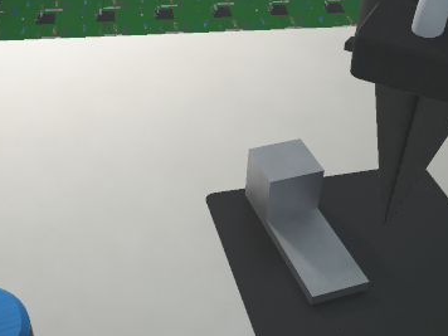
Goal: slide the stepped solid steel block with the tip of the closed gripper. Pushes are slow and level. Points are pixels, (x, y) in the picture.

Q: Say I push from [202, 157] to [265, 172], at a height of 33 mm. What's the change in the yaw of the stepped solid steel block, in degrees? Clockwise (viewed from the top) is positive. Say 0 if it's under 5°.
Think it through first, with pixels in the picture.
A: In the picture, it goes mostly right.
The center of mass is at [290, 200]. Projected to the push's height, it's at [292, 189].
The push's line passes above the center of mass.
Pushing right, above the center of mass, turns it clockwise.
Answer: 8
